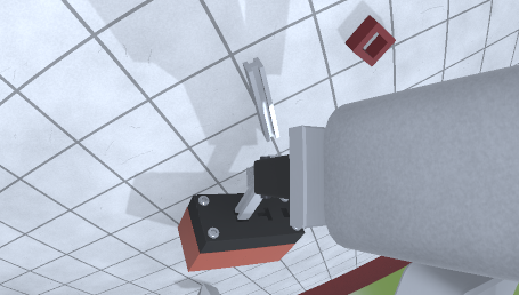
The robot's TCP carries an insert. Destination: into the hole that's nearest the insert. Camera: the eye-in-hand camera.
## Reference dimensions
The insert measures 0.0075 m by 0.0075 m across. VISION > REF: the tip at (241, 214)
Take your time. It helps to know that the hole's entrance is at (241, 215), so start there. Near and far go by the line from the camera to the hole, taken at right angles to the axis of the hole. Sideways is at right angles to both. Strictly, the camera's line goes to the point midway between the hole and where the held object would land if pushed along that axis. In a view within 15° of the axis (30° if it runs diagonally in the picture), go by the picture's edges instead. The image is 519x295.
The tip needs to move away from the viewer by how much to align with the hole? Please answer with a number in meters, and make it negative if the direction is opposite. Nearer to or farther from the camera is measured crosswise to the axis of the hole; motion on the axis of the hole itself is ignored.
0.000
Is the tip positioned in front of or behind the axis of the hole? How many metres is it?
0.000 m
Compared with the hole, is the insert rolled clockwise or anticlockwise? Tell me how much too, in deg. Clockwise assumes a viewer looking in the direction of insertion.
Can't tell exactly from this view: probably between 21.0° clockwise and 9.0° anticlockwise. A closer look or another angle would help.
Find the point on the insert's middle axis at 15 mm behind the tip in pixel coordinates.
(250, 200)
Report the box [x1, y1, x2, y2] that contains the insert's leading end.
[234, 209, 248, 219]
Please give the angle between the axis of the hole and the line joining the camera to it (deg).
41.6
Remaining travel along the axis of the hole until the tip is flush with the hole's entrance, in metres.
0.001 m
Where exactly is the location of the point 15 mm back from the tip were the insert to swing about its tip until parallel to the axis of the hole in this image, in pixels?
(250, 200)
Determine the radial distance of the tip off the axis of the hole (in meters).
0.000
